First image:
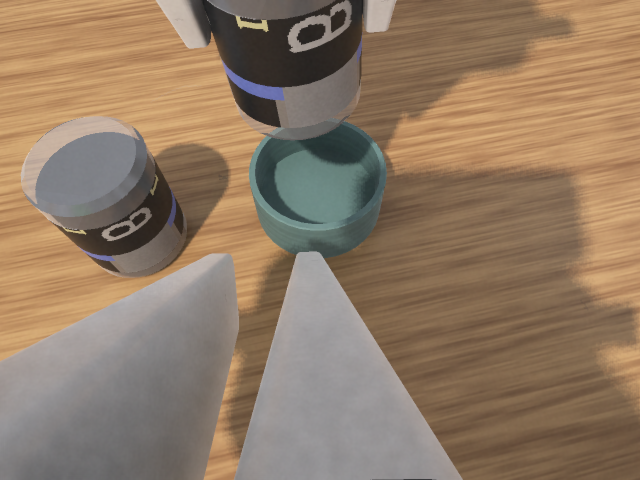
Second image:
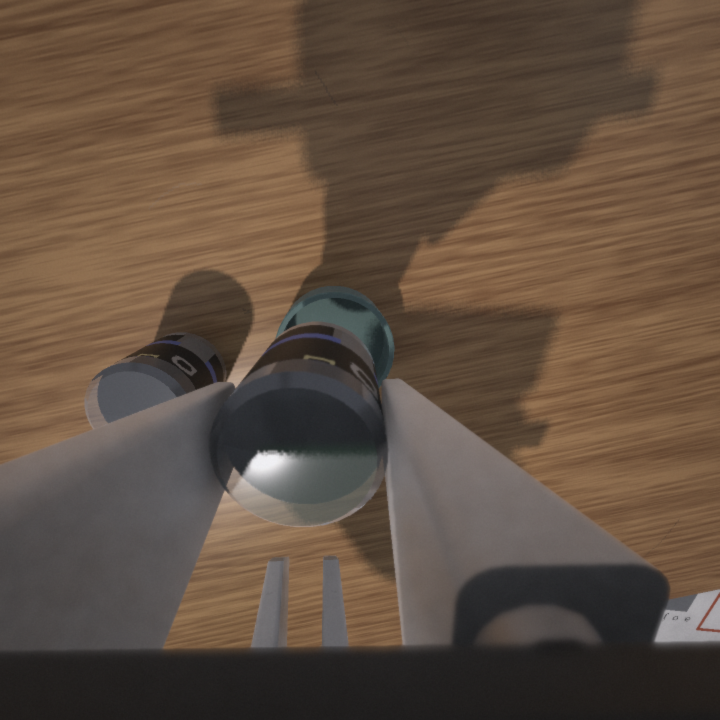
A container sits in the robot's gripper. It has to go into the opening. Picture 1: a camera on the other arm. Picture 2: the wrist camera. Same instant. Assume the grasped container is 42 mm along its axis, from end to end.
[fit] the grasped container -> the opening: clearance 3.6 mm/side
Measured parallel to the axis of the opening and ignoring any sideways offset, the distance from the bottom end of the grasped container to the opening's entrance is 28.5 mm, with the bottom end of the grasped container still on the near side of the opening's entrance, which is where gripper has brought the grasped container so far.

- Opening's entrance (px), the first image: (317, 169)
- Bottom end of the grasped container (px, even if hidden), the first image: (298, 95)
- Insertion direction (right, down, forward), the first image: [0.00, 0.45, 0.89]
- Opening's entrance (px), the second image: (335, 352)
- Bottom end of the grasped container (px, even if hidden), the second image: (319, 375)
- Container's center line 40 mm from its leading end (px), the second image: (299, 455)
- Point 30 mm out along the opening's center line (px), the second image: (336, 383)
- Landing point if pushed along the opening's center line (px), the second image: (321, 348)
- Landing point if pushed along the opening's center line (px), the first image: (302, 164)
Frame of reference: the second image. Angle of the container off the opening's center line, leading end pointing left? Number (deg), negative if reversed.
-3
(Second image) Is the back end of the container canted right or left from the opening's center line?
Left
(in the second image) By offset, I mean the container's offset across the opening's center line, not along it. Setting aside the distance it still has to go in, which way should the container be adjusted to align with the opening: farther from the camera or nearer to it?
Farther
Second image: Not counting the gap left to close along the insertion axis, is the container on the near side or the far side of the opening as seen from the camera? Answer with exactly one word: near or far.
near
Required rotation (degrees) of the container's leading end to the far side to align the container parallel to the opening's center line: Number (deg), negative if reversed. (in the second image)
1
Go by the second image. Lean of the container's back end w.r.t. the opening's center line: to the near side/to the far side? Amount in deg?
Far side, 1°
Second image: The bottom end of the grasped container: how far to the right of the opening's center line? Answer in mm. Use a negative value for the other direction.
-4.6
